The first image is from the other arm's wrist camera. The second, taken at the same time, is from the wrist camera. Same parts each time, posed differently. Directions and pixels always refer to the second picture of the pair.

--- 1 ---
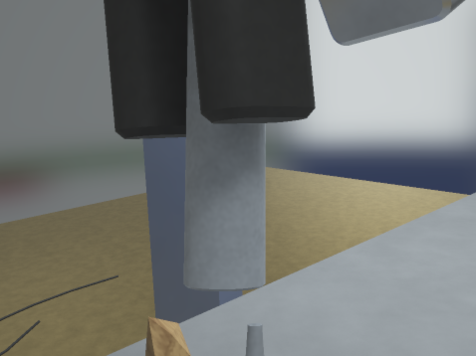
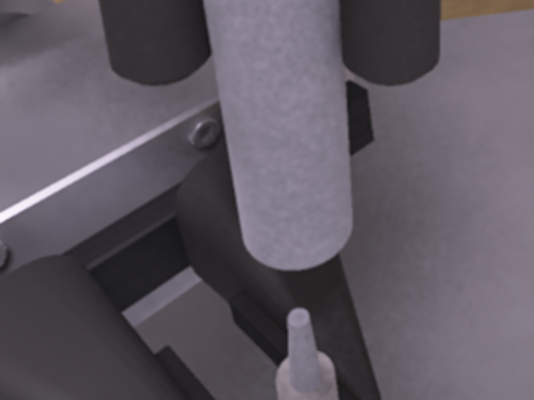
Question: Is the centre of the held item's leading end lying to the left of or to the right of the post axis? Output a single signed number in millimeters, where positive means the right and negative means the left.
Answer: 1.0
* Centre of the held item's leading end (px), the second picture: [298, 225]
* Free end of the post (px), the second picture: [298, 317]
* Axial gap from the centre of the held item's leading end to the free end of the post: 6.2 mm

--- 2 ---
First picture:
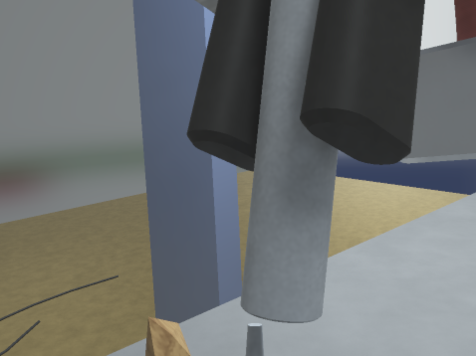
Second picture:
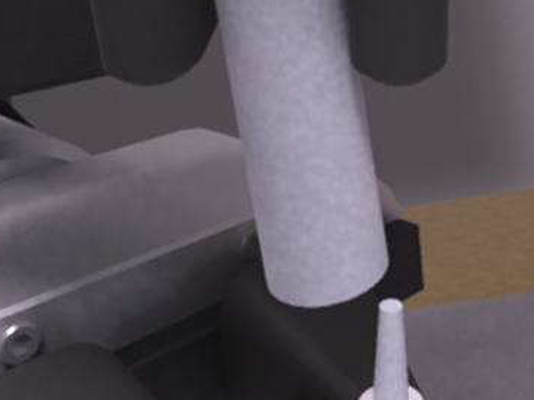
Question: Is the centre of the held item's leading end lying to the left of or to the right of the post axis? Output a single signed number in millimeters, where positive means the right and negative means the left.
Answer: -5.6
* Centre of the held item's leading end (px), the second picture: [328, 272]
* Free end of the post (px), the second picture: [390, 305]
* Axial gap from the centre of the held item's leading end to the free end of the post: 2.9 mm

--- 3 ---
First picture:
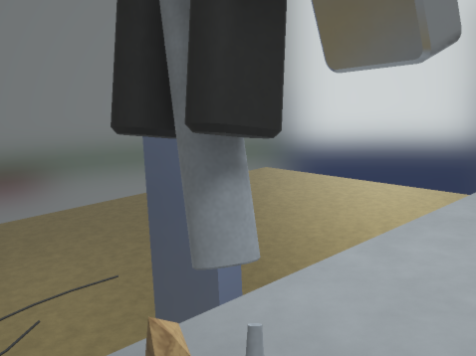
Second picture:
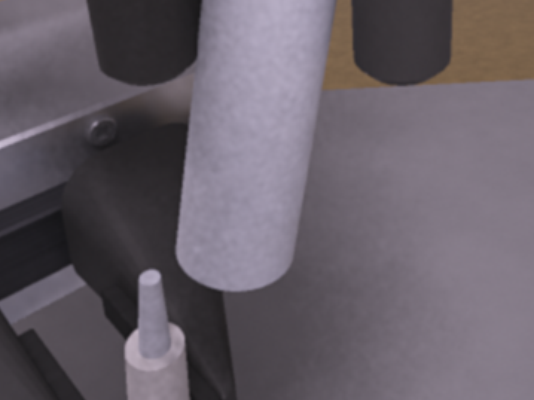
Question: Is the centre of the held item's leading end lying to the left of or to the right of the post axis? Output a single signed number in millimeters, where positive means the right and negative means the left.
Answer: 8.2
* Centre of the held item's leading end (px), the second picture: [235, 250]
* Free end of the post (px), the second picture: [149, 277]
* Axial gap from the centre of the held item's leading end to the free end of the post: 7.6 mm
